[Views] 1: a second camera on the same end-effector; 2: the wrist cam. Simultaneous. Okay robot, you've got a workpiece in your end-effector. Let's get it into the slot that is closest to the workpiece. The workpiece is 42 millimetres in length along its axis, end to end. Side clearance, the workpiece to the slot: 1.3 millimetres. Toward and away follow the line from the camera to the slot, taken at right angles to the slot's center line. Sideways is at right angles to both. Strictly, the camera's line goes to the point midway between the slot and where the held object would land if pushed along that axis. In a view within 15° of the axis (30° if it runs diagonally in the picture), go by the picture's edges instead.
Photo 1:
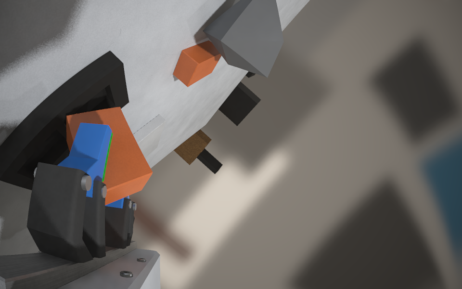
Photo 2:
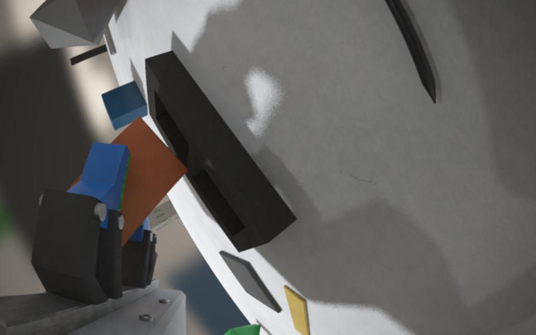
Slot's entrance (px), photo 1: [91, 113]
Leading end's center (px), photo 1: [91, 122]
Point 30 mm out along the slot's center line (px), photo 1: [123, 149]
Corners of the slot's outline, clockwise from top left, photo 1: [62, 123], [109, 84], [115, 105], [77, 139]
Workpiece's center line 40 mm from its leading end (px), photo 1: [119, 188]
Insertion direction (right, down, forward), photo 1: [-0.74, -0.67, -0.02]
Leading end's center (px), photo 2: [160, 146]
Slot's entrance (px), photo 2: [169, 129]
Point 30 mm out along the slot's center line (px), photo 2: [109, 159]
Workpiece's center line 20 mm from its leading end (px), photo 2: [128, 178]
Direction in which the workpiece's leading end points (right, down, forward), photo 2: [0.56, -0.70, 0.44]
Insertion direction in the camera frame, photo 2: [0.74, -0.45, 0.50]
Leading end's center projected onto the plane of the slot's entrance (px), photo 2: [173, 139]
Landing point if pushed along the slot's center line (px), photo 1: [85, 114]
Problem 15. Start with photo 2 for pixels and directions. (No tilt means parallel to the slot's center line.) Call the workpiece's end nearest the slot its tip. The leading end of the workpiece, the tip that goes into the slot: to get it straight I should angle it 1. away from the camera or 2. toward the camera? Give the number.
2
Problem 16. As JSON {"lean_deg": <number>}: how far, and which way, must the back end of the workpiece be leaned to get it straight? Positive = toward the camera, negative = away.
{"lean_deg": -3}
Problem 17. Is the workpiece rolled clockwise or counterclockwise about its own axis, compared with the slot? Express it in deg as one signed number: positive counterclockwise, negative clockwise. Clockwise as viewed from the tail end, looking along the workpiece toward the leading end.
-26
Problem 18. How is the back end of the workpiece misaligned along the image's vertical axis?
Tilted down
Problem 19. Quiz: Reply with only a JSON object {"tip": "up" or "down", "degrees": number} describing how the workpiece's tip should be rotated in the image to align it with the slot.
{"tip": "down", "degrees": 18}
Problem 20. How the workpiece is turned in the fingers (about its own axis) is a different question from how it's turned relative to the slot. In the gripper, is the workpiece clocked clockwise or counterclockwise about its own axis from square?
Clockwise
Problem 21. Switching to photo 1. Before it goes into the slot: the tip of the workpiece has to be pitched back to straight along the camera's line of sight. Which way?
Toward the lens
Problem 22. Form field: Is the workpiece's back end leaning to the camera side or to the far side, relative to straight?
The back end leans 7° to the camera side.
